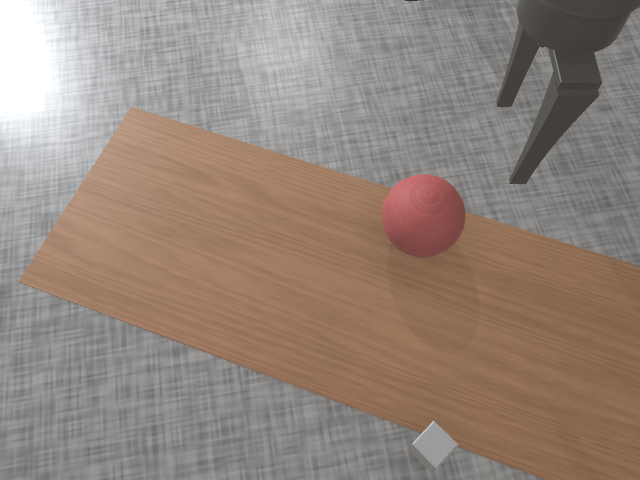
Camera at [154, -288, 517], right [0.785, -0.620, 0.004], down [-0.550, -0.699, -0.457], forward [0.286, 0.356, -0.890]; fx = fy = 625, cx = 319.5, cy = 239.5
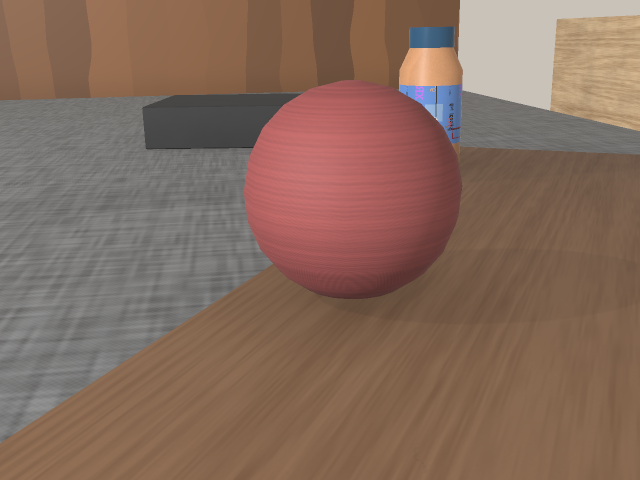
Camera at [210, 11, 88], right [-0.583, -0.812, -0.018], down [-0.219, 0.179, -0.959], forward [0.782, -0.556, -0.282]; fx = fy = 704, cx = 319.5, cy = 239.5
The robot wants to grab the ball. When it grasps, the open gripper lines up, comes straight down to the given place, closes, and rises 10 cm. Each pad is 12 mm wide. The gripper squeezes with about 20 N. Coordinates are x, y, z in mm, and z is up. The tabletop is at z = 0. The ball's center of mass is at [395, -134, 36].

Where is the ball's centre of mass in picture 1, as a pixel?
[423, 215]

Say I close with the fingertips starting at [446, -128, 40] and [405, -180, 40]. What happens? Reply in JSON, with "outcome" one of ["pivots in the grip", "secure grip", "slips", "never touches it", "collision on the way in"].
{"outcome": "slips"}
